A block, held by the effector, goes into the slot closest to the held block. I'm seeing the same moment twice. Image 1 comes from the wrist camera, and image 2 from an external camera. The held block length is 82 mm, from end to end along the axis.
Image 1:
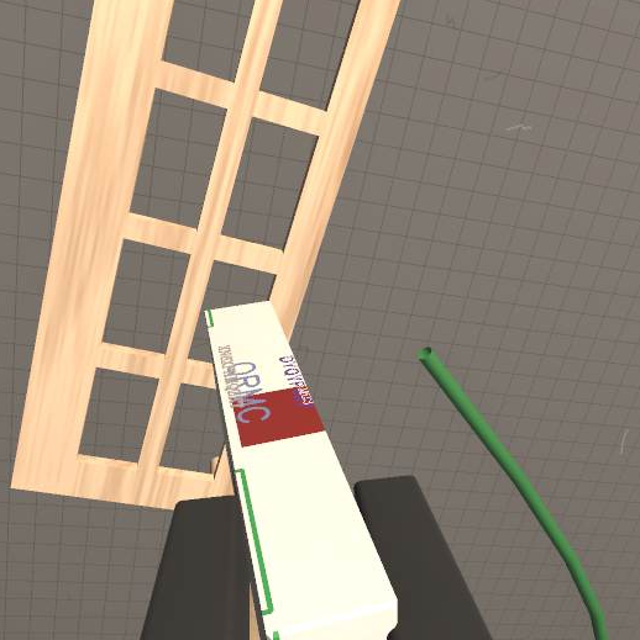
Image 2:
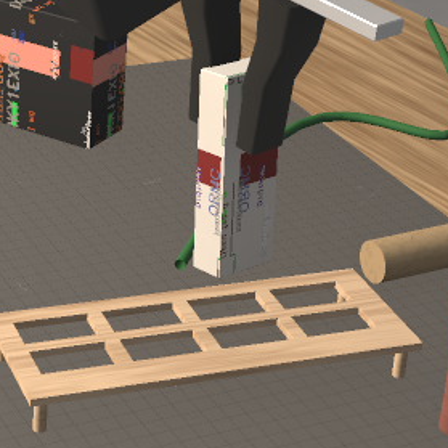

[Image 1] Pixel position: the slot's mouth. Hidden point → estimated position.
(230, 320)
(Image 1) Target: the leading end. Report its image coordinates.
(244, 359)
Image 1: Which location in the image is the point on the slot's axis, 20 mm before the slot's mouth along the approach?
(232, 357)
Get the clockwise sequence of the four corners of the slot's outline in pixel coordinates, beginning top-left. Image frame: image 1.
(213, 259), (277, 274), (246, 375), (185, 364)
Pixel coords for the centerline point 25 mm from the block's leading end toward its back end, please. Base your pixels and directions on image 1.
(261, 421)
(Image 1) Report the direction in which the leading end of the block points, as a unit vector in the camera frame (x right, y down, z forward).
[-0.23, -0.40, 0.89]
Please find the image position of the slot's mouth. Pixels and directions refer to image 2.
(228, 305)
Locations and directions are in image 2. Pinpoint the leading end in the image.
(232, 264)
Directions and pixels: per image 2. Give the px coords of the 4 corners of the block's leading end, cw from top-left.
(194, 267), (245, 250), (270, 261), (219, 278)
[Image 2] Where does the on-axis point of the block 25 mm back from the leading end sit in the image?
(235, 205)
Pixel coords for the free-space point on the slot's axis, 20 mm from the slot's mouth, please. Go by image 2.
(232, 261)
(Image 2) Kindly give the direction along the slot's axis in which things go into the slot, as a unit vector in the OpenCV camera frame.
[-0.06, 0.89, 0.45]
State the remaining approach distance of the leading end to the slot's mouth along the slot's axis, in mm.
17 mm
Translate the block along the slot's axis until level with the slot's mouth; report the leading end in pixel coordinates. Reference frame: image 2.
(229, 301)
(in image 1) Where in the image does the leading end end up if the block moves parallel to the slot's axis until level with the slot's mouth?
(241, 327)
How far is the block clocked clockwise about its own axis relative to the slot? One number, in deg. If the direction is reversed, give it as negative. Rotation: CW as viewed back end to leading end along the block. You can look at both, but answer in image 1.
-21
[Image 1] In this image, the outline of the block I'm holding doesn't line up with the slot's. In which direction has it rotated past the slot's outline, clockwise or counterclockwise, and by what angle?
Counterclockwise, 21°.
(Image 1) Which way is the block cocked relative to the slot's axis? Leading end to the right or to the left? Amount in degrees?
5° left
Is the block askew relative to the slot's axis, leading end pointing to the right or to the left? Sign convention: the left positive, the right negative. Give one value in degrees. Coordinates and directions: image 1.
5
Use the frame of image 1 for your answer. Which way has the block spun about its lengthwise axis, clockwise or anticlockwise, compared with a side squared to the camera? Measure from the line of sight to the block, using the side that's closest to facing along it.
Clockwise
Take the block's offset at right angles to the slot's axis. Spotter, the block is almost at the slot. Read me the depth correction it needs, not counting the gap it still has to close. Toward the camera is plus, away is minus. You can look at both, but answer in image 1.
+2 mm
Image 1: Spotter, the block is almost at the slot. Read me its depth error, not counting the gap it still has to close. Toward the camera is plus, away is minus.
-2 mm
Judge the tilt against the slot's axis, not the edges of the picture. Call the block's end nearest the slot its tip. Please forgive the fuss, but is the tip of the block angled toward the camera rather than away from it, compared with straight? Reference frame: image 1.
Yes
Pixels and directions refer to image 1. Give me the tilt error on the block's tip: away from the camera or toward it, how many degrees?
Toward the camera, 2°
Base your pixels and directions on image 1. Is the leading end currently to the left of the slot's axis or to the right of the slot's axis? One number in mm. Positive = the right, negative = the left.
3
